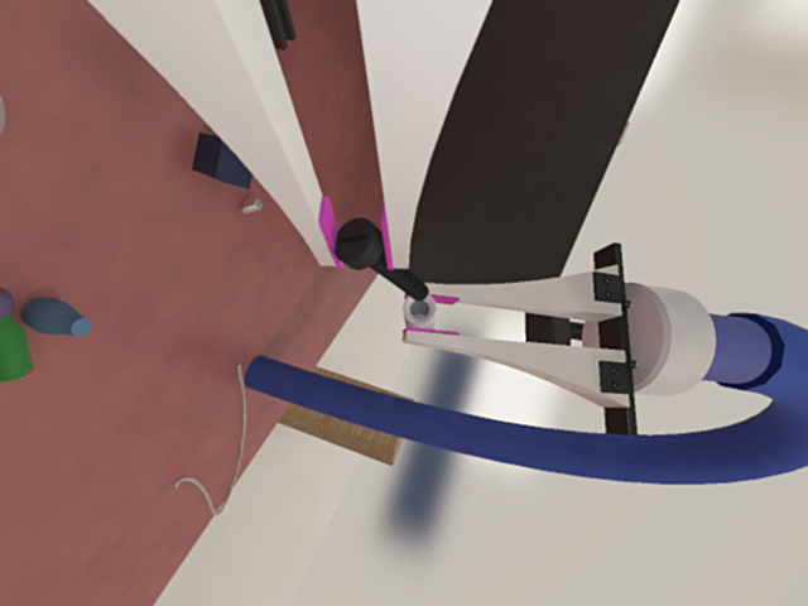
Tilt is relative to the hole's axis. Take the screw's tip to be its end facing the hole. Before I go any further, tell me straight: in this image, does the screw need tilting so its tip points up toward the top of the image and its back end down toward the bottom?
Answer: Yes

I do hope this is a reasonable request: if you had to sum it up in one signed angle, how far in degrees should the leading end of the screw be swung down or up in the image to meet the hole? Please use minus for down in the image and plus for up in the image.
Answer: +4°

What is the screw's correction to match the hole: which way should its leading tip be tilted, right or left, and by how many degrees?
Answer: Left, 24 degrees
